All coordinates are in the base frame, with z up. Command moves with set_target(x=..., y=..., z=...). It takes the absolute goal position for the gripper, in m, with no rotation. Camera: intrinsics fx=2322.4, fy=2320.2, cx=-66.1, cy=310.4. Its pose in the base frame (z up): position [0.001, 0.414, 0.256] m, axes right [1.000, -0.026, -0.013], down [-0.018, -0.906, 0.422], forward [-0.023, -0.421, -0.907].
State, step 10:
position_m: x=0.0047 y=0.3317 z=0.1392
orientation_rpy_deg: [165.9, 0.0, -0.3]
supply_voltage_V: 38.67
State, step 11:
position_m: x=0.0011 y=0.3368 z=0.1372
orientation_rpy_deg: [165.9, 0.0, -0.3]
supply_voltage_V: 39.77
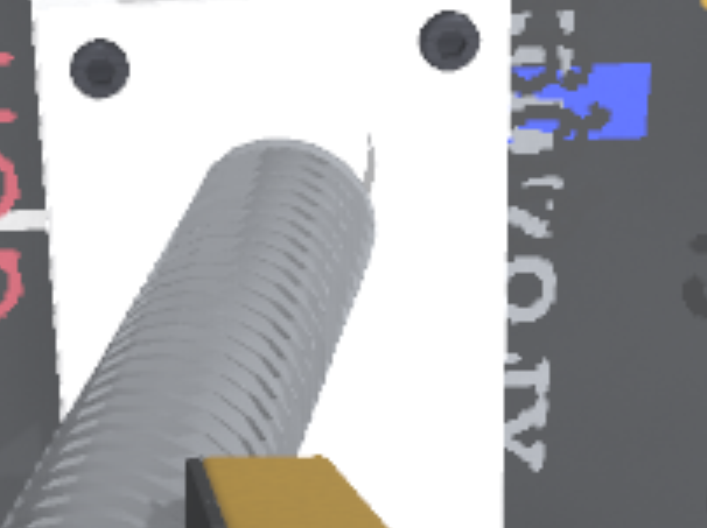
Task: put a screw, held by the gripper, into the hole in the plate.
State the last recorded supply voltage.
39.77 V

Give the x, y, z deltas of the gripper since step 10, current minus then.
x=-0.0036 y=0.0051 z=-0.0020

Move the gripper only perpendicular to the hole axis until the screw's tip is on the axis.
set_target(x=0.0024, y=0.3359, z=0.1372)

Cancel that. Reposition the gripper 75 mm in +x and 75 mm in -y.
set_target(x=0.0761, y=0.2618, z=0.1372)
